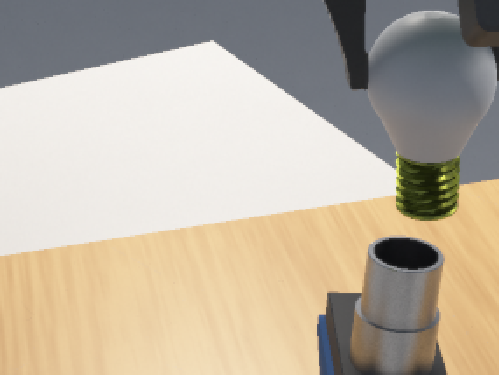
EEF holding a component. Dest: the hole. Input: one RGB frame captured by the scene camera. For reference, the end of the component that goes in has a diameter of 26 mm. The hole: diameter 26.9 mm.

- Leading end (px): (426, 207)
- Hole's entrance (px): (406, 253)
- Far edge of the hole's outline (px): (408, 238)
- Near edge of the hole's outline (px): (403, 268)
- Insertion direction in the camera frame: [-0.13, 0.91, 0.40]
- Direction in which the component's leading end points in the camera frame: [-0.04, 0.90, 0.43]
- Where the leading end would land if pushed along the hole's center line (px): (419, 256)
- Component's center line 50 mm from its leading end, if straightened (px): (443, 92)
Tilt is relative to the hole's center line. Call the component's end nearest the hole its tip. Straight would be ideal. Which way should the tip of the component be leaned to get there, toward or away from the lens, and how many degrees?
Toward the lens, 2.2°
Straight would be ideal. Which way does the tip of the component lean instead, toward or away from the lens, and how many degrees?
Away from the lens, 2.2°
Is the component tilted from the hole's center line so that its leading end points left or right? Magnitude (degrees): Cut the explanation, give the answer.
Right, 5.5°
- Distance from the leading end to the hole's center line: 0.006 m
